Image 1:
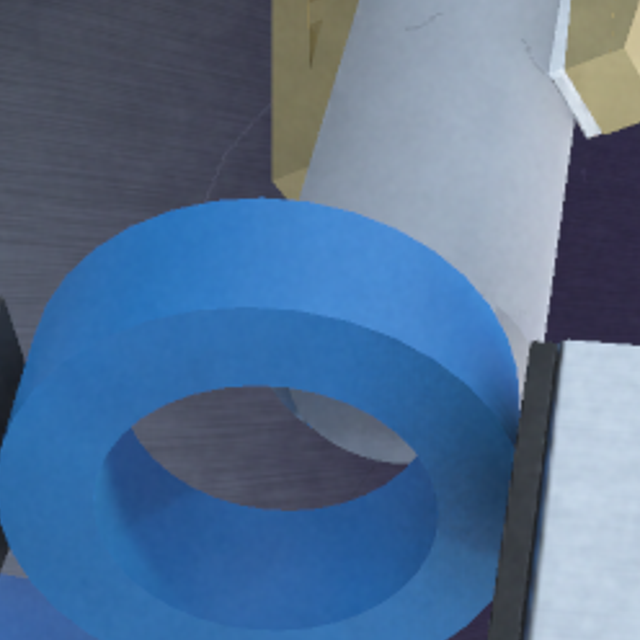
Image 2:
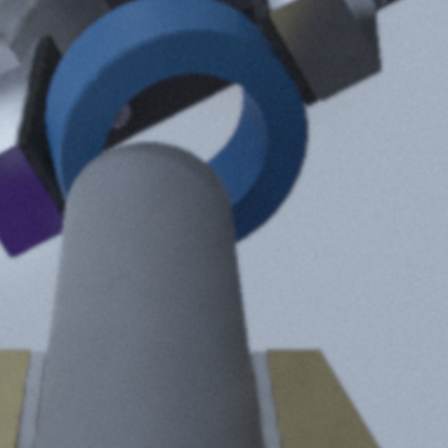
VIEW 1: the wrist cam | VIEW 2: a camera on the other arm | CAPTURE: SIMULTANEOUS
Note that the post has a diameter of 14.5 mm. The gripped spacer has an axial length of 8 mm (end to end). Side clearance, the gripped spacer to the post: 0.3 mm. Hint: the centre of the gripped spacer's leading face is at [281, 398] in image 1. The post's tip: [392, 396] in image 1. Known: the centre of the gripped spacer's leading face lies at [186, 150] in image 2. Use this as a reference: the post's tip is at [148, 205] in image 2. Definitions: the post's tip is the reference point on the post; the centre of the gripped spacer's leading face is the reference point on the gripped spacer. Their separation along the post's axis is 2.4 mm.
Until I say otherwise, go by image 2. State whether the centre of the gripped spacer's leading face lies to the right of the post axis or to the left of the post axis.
Right

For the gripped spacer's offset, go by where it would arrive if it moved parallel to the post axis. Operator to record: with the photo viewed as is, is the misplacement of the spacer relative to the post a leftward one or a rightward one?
Rightward

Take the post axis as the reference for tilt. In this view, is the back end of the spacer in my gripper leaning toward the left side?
Yes

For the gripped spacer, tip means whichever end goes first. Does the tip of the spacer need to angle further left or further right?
Further left

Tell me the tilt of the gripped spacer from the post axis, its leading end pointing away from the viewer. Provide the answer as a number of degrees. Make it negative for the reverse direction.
3

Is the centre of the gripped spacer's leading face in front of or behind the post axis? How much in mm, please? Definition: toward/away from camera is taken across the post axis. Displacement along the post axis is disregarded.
In front, 4.0 mm

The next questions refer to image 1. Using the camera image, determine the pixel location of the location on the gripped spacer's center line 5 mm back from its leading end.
[274, 465]

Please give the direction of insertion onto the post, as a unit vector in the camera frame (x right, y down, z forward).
[0.06, -0.75, 0.66]

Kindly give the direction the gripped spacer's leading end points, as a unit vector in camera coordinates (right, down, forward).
[-0.10, -0.66, 0.74]

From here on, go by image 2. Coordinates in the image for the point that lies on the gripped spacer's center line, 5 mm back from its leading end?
[174, 123]

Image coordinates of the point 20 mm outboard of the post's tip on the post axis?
[148, 107]

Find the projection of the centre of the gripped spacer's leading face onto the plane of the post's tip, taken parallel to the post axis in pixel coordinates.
[187, 163]

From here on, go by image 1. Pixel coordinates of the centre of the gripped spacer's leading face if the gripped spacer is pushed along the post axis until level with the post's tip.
[291, 362]
